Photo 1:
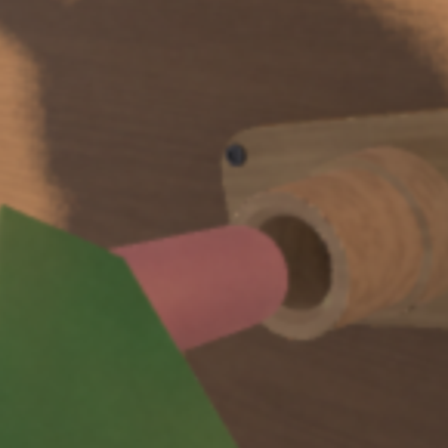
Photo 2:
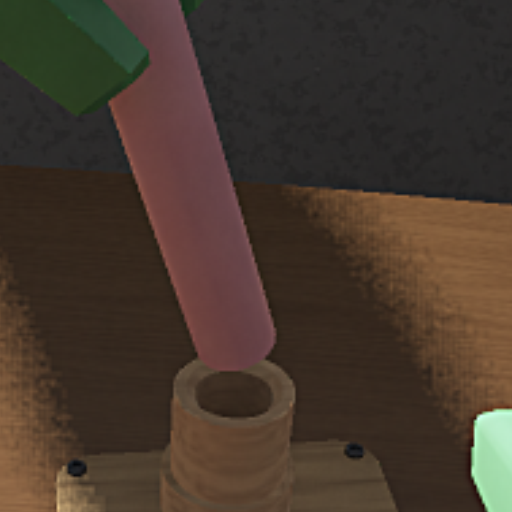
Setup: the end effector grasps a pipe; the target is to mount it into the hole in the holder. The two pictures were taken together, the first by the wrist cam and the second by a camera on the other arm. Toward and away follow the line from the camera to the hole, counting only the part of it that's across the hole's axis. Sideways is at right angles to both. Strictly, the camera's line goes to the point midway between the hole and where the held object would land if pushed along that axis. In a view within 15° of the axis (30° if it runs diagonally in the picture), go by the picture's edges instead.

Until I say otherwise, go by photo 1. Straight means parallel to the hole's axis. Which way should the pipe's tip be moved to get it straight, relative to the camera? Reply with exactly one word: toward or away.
toward
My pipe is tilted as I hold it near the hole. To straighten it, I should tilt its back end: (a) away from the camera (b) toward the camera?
a
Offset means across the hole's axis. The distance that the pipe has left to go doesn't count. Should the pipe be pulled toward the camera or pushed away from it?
pushed
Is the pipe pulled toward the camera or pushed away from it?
pulled
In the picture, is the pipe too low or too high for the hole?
It's too high in the picture.
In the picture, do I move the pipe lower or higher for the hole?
Move it lower in the picture.
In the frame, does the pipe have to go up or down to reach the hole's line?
It has to go down in the frame.
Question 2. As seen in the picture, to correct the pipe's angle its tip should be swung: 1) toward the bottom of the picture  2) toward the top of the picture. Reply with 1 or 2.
2
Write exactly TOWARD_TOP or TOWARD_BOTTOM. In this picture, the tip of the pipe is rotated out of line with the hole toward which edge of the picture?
TOWARD_BOTTOM
